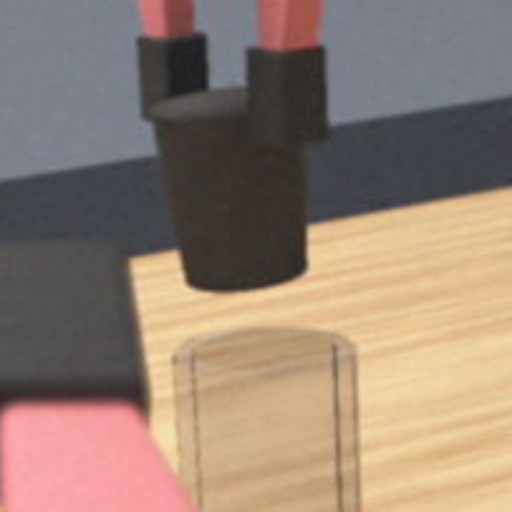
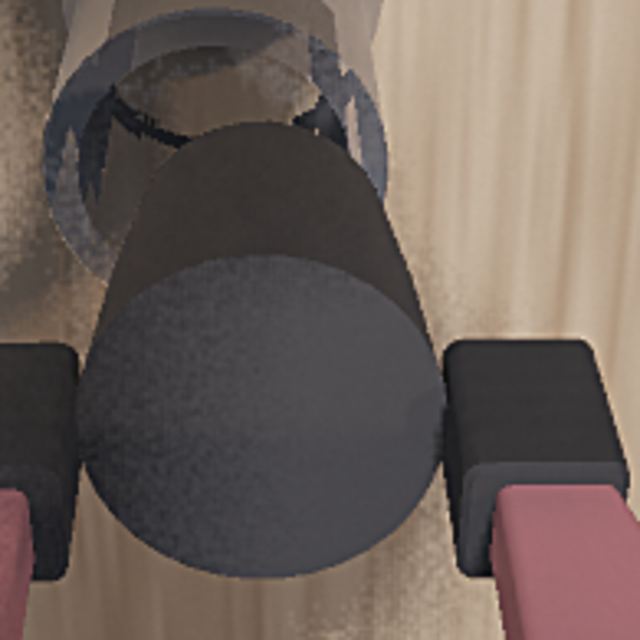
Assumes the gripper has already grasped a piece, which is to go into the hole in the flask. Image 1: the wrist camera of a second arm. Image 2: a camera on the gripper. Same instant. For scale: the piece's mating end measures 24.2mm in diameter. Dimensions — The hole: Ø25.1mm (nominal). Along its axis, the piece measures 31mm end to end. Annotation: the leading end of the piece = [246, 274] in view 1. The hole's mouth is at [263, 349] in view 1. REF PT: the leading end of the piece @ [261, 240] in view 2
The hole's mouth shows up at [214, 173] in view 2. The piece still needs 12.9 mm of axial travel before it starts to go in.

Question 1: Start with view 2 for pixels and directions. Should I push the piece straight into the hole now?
No. Swing the piece's tail end 5 degrees to the far side, pivoting on its leading end. Move the piece 0.42 cm left. Then slide it straight in.
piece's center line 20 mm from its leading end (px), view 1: [232, 163]
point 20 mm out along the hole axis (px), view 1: [258, 238]
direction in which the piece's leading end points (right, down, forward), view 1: [0.17, 0.94, 0.28]
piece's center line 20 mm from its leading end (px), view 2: [261, 350]
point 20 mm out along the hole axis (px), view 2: [209, 284]
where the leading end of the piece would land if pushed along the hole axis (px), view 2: [260, 171]
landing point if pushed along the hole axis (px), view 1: [249, 344]
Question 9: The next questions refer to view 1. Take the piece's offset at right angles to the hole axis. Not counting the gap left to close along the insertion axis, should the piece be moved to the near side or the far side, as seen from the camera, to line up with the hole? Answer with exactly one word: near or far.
near
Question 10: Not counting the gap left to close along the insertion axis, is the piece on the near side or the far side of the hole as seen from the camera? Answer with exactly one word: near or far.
far
